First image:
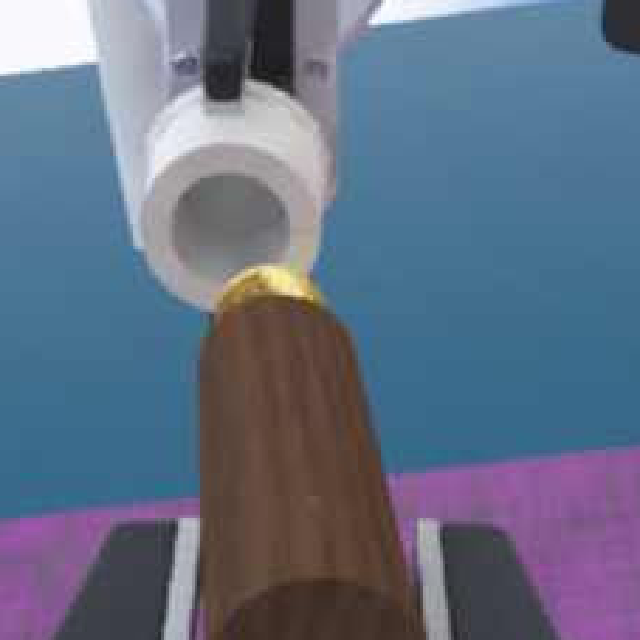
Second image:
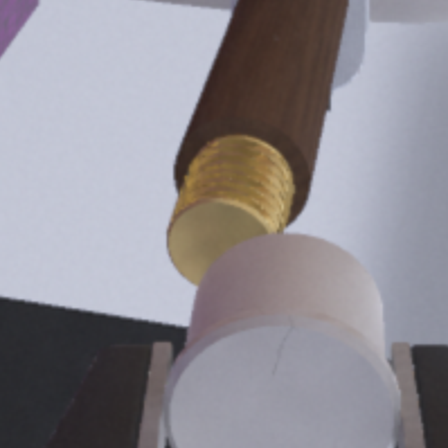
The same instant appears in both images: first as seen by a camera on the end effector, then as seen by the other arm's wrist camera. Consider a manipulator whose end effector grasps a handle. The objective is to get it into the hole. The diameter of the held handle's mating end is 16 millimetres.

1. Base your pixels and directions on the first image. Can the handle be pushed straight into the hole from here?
No. Swing the handle's back end 4° left and 5° away from the camera, pivoting on its leading end. Move the handle 6.6 mm left and 8.8 mm towards the camera. Then slide it straight in.
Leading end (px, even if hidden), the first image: (270, 317)
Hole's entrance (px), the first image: (230, 230)
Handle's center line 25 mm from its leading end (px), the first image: (279, 386)
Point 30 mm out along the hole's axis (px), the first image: (219, 323)
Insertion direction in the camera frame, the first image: [-0.02, -0.53, 0.85]
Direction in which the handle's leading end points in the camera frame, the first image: [-0.09, -0.45, 0.89]
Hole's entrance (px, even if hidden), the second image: (287, 317)
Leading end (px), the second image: (221, 248)
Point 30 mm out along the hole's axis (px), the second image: (293, 216)
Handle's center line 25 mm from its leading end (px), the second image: (247, 161)
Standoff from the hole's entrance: 8.2 mm
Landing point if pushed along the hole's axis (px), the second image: (216, 278)
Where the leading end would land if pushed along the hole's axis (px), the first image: (272, 292)

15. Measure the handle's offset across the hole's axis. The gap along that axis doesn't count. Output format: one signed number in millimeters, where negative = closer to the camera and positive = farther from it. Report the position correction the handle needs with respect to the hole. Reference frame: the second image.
4.8

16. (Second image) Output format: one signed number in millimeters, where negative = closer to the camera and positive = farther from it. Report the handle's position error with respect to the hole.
-4.8
